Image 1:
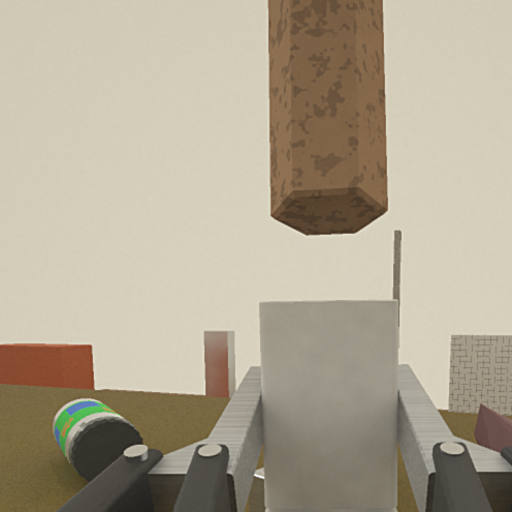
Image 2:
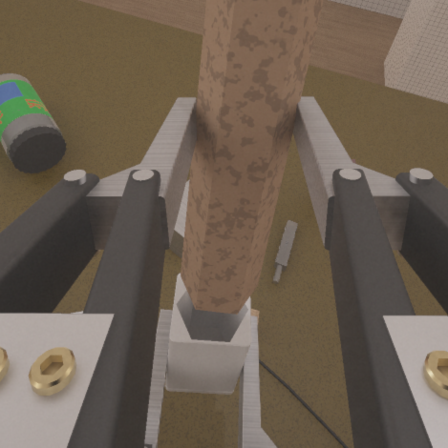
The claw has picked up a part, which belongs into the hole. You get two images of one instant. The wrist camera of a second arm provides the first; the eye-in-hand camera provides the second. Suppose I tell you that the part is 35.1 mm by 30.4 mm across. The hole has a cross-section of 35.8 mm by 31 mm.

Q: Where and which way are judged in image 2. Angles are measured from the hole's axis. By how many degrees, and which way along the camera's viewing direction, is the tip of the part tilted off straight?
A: 9° toward the camera
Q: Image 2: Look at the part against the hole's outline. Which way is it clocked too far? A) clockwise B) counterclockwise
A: A
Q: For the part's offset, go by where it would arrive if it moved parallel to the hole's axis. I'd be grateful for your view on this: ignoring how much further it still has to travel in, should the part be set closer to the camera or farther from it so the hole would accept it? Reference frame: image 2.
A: farther
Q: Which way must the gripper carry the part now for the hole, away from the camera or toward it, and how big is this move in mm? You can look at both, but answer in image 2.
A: Away from the camera, 1.1 mm.
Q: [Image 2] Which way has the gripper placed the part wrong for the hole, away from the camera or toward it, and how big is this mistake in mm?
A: Toward the camera, 1.1 mm.
